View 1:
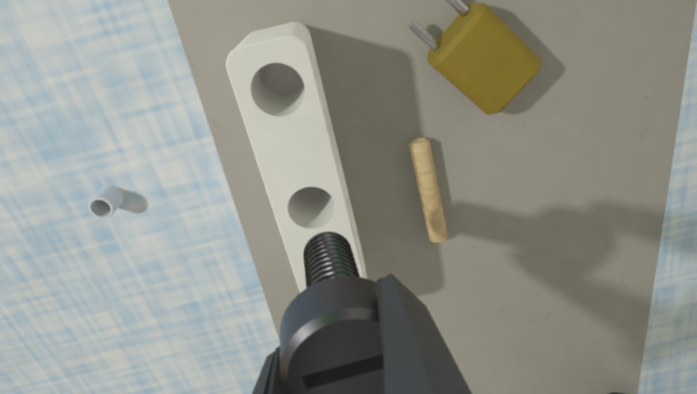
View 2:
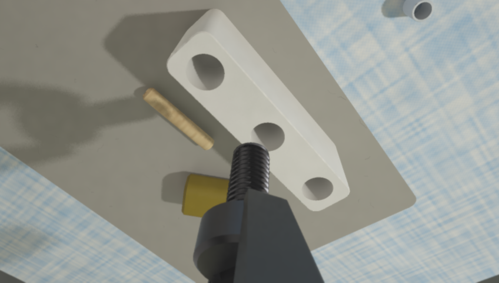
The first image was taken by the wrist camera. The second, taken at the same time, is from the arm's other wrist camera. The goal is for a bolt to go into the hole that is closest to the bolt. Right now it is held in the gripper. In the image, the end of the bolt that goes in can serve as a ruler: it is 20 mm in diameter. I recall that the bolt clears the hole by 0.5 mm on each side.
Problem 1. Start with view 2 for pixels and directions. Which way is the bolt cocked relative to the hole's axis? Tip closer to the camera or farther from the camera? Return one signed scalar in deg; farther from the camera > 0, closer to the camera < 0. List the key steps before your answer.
If it were straight, the bolt would be seen about 37° from end-on
It's seen about 42° from end-on
Its back end leans 42 - 37 = 5° farther from the camera, so its tip points closer to the camera
=> -5
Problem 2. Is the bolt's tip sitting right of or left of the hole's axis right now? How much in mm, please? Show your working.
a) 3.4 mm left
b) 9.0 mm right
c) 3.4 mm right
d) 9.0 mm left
Tip at [251, 155], hole at [267, 137]
Gap along the axis ≈ 23.7 mm
Pushed straight in, it lands at [252, 131]
Its miss has a component of 15.1 px left
Scale that way ≈ 1.67 px/mm
Offset = 15.1 / 1.67 = 9.0 mm
=> d
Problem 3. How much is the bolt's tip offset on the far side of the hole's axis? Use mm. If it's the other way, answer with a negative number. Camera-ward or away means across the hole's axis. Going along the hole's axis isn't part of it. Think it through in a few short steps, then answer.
View 2: tip at [251, 155], hole at [267, 137]
View 1: tip at [327, 252], hole at [311, 208]
Let g be the gap along the axis, d the offset away from view 2's camera, and s the offset to the right in view 2
s ≈ -9.0 mm
In view 2 it looks 9.4 mm out along the axis: 0.55 g + 0.83 d + 0.03 s = 9.4
In view 1 it looks 17.6 mm out along the axis: 0.47 g - 0.8 d - 0.37 s = 17.6
Solving: g = 23.6 mm, d = -4.0 mm
=> -4.0
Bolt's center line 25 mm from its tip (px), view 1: [334, 287]
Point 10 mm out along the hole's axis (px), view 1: [311, 219]
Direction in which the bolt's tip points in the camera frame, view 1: [-0.14, -0.38, 0.92]
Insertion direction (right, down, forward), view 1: [-0.07, -0.44, 0.90]
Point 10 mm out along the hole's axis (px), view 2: [267, 146]
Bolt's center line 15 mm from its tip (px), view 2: [249, 175]
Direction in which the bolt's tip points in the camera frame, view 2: [0.07, -0.62, 0.78]
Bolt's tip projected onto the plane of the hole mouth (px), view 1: [325, 223]
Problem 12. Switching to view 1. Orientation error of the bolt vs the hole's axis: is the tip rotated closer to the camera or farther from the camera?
Farther
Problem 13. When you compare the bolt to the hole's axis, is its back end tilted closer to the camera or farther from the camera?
Closer
